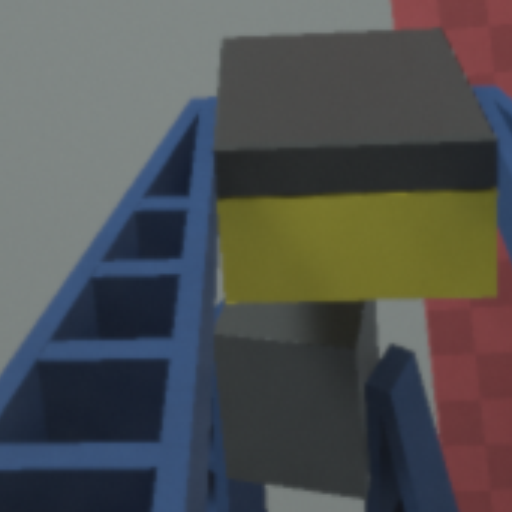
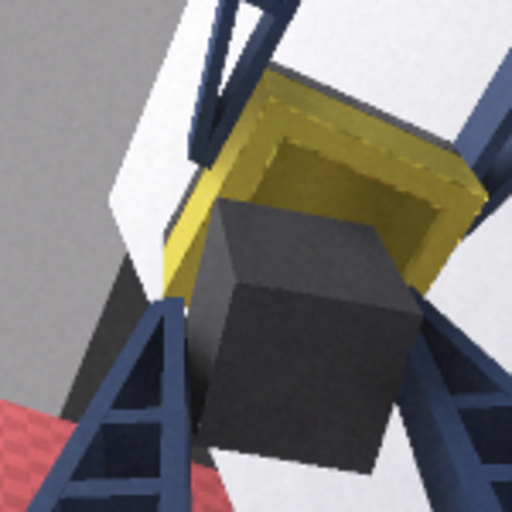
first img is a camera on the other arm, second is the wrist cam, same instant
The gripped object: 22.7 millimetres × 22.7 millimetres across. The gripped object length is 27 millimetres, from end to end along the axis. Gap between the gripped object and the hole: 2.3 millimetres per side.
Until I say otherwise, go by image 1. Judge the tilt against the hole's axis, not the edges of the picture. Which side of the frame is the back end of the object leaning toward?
Right

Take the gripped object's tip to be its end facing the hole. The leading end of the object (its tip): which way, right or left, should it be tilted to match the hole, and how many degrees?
Right, 2°

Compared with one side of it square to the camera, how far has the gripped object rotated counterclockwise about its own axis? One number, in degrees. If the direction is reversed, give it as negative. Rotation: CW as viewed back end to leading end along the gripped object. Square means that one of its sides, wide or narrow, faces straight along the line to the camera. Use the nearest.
+14

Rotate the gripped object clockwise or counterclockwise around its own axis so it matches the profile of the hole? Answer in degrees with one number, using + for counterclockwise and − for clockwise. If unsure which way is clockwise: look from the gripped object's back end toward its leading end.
-13

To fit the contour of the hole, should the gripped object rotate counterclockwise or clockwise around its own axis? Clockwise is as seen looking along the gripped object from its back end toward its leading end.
clockwise

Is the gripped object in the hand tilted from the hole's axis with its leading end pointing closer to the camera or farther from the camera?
farther

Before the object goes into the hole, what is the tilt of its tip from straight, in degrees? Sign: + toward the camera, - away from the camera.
-3°

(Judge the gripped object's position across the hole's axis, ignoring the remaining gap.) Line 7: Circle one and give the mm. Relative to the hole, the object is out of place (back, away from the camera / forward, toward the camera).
Back, away from the camera, 1.6 mm

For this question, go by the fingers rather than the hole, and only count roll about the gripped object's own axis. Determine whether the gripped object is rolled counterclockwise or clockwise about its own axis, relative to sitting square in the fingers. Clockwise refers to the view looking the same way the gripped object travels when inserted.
clockwise
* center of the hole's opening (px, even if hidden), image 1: (346,224)
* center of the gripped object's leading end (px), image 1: (296,296)
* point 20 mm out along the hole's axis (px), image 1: (350,330)
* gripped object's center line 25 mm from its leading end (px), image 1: (306,426)
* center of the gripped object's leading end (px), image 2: (275,282)
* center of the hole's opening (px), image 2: (321,249)
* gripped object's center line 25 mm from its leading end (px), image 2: (303,372)
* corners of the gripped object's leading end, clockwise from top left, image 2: (215,196), (372,225), (331,365), (181,338)
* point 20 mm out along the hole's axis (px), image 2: (340,313)
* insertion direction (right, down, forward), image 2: [0.05, -0.35, 0.94]
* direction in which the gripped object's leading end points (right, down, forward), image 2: [0.00, -0.31, 0.95]
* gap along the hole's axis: 14.7 mm
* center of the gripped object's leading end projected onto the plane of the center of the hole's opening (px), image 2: (266,238)
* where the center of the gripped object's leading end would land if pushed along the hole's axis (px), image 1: (291,218)

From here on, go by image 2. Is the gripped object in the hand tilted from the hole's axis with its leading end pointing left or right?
left

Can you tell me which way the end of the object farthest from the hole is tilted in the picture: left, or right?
Right

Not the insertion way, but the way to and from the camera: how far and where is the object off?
4.0 mm too close to the camera

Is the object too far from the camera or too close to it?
Too close to the camera, by 4.0 mm.
